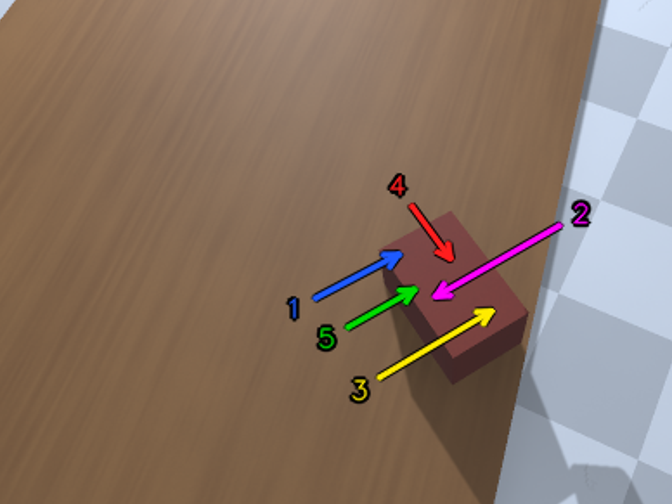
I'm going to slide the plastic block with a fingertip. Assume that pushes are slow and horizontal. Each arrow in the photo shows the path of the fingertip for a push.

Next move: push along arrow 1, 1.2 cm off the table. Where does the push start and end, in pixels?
From [315, 298] to [398, 254]

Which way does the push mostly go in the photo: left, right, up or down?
right

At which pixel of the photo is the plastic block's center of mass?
[451, 297]

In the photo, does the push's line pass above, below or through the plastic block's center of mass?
Above it

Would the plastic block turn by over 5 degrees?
Yes.
